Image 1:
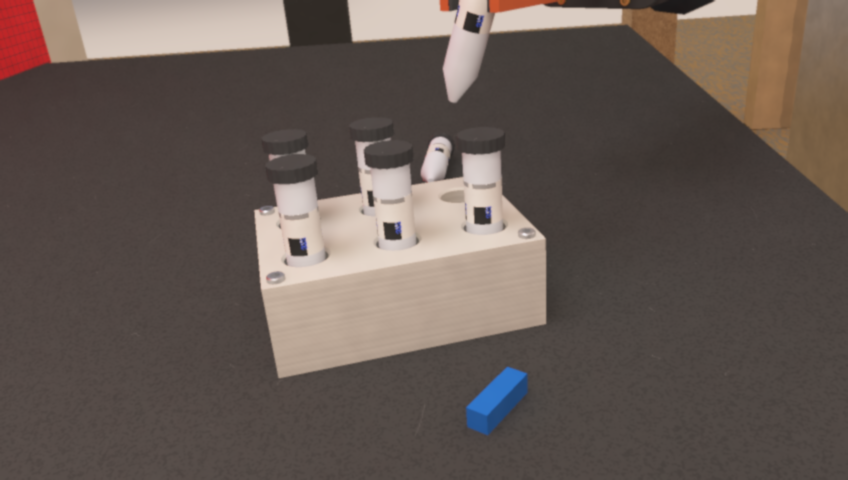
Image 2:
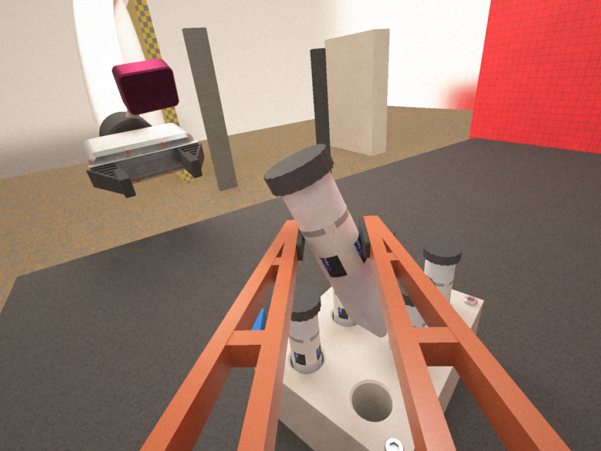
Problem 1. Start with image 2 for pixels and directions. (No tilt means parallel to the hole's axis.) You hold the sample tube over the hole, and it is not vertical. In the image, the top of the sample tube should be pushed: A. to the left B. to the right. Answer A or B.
B
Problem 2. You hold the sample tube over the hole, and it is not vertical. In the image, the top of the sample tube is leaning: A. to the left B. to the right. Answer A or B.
A
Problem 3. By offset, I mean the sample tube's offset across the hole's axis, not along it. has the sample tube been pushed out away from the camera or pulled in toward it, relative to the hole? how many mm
pulled in toward the camera, 2.2 mm
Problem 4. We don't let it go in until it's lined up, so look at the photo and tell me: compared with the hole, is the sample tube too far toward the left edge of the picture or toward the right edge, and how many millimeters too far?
Toward the right edge, 2.9 mm
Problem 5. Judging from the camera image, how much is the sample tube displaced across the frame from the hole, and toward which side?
2.9 mm toward the right
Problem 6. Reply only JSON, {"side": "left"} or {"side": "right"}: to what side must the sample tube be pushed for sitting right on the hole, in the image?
{"side": "left"}
